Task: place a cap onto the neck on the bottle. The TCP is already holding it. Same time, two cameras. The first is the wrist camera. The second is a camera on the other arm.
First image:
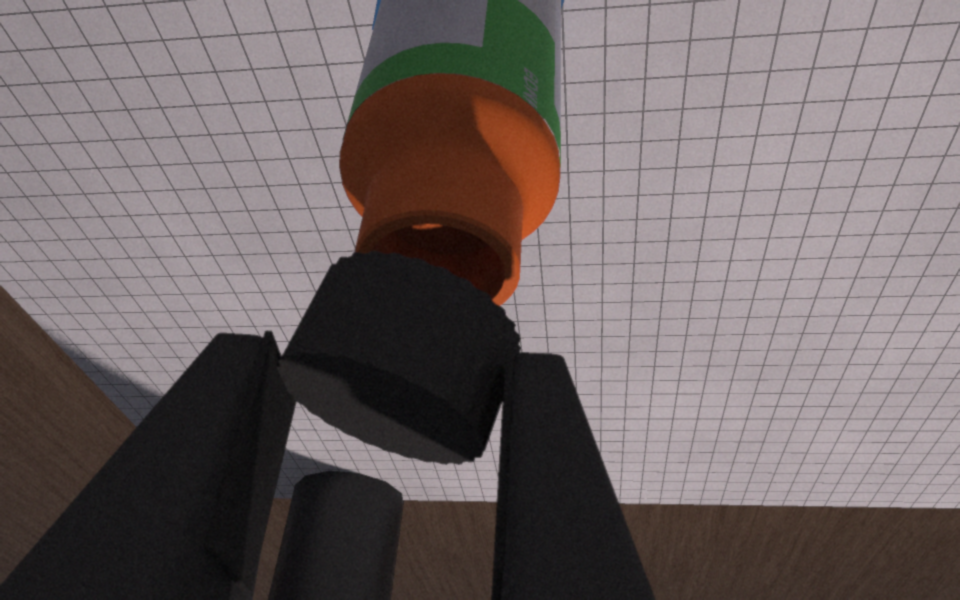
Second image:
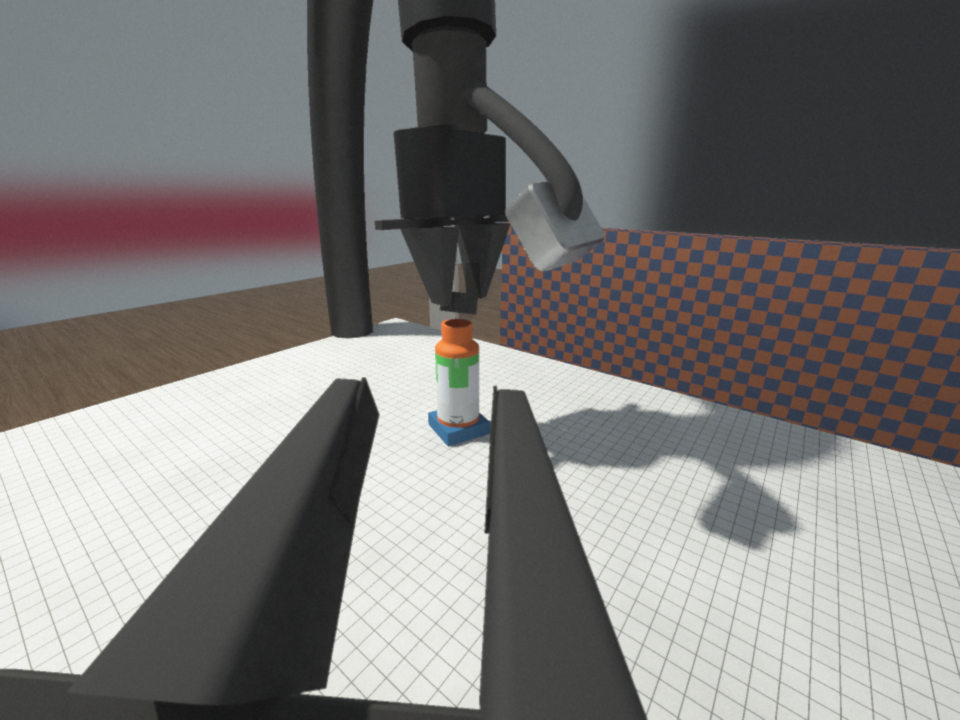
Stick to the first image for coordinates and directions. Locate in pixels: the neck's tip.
(436, 272)
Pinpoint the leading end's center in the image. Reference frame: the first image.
(422, 317)
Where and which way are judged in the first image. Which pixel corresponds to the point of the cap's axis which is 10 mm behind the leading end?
(395, 378)
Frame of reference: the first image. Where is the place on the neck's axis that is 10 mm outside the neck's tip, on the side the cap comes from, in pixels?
(429, 327)
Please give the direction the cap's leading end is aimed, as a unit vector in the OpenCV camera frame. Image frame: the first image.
[0.32, -0.80, 0.50]
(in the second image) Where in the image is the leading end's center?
(457, 312)
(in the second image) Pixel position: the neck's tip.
(456, 322)
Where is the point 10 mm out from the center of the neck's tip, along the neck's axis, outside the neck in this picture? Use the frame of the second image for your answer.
(456, 310)
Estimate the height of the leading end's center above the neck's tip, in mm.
8.3
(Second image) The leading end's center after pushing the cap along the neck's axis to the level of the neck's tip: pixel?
(458, 322)
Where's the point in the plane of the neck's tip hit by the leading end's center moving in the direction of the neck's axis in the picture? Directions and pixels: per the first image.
(428, 272)
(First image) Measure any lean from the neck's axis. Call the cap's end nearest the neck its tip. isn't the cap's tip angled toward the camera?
yes
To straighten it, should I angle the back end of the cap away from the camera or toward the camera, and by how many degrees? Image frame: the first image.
Toward the camera, 9 degrees
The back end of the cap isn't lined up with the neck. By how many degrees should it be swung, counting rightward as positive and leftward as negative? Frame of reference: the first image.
+14°
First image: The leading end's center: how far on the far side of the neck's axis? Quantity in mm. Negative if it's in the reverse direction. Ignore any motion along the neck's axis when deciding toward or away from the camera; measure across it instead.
+0.2
